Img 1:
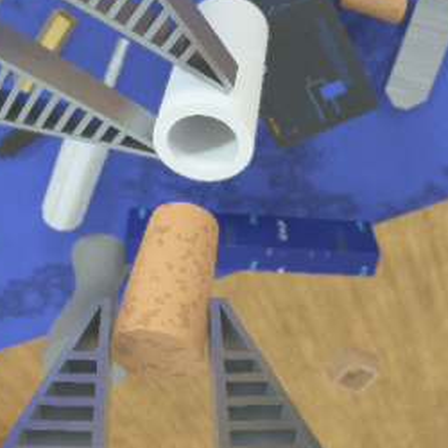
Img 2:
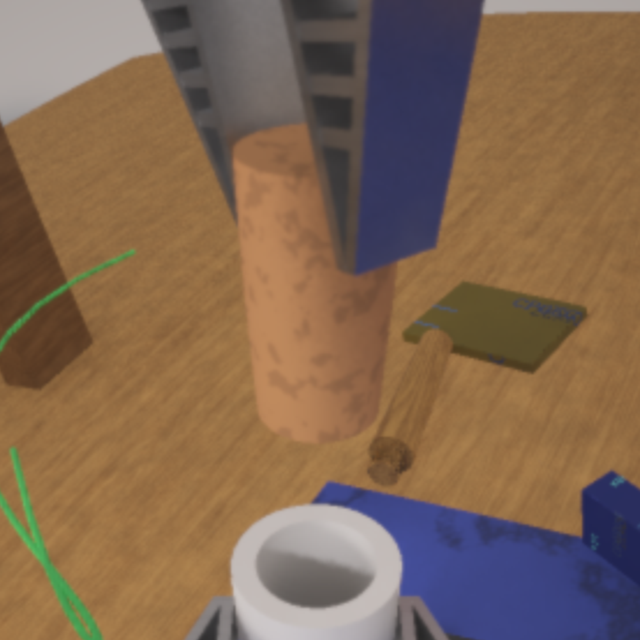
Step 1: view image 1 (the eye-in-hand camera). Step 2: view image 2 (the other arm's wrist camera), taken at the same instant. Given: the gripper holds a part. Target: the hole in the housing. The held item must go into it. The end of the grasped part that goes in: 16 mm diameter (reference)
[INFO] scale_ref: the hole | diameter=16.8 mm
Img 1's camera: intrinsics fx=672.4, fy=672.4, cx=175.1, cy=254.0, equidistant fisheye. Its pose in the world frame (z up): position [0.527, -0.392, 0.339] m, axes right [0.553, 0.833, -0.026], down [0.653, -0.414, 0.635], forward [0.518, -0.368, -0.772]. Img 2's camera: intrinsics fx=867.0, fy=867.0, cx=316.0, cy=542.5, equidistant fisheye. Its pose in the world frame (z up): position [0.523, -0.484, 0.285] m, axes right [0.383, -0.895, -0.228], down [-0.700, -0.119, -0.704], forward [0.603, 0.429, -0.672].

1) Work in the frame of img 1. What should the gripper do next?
It's lined up and straight, so slide it straight in.
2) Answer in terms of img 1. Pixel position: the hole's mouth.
[202, 143]
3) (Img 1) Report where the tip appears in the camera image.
[184, 226]
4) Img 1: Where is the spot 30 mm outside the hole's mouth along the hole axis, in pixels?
[181, 239]
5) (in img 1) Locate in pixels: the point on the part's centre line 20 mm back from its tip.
[166, 305]
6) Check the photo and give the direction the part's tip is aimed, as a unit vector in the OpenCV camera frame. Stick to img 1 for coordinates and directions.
[0.17, -0.76, 0.63]
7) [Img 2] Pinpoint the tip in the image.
[318, 405]
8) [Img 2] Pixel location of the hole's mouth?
[316, 562]
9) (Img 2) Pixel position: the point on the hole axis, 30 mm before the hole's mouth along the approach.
[316, 380]
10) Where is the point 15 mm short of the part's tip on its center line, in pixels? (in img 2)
[319, 292]
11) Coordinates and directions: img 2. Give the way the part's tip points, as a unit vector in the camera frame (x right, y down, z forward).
[0.00, 0.71, 0.71]
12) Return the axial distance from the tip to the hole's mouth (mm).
26.3
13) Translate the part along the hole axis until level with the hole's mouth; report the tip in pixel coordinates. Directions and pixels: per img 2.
[318, 561]
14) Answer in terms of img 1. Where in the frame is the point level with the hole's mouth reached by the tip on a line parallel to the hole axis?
[202, 144]
